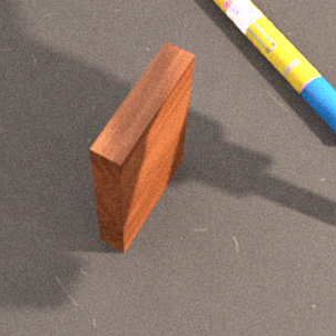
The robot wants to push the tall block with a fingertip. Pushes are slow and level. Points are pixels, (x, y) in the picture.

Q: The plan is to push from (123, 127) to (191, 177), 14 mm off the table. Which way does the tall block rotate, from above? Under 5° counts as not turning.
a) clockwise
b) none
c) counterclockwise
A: a
